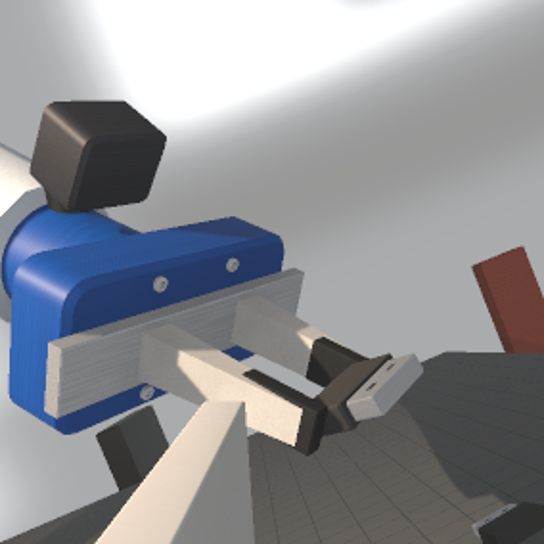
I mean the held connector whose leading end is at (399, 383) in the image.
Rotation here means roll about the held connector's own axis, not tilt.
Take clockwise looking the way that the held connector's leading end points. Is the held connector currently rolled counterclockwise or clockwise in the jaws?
Clockwise

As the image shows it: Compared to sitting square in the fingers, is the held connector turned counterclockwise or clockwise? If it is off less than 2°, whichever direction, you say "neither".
Counterclockwise

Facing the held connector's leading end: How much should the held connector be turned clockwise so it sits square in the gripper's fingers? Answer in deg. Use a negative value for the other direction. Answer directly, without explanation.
+12

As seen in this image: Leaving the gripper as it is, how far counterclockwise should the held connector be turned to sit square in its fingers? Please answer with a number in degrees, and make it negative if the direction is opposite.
-12
